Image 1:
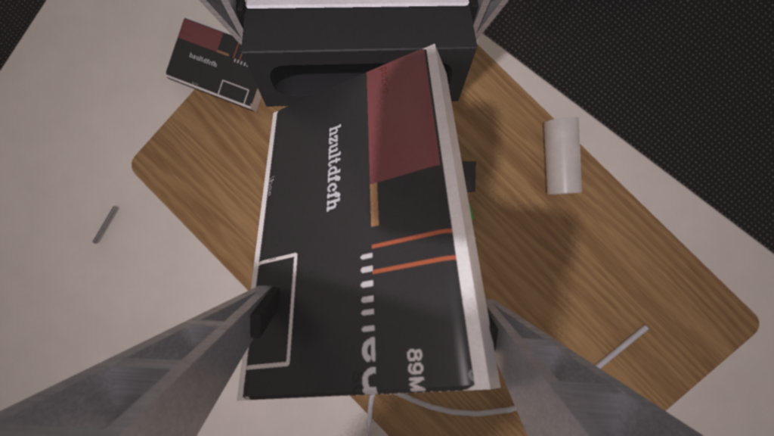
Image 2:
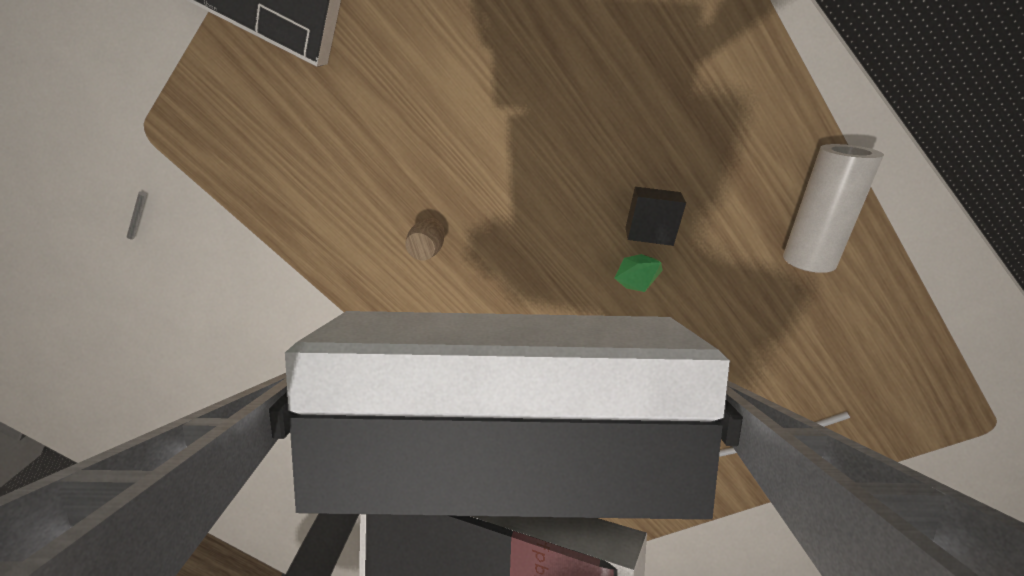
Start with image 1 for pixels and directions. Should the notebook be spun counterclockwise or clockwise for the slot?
Clockwise

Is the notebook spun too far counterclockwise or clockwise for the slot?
Counterclockwise

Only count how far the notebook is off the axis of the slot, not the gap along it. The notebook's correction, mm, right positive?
3.5 mm

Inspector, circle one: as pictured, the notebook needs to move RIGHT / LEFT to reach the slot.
Right

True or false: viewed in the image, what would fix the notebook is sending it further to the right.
True

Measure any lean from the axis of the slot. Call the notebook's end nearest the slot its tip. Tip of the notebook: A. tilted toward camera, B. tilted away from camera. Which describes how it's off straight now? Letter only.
B

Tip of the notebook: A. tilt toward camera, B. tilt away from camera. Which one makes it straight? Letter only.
A

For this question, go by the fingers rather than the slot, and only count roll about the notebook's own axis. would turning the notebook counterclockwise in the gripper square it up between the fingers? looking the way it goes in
no

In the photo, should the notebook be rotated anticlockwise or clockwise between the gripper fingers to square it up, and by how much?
It should be rotated 27.6° clockwise between the fingers.

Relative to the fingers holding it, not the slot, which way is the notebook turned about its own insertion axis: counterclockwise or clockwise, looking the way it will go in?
Counterclockwise
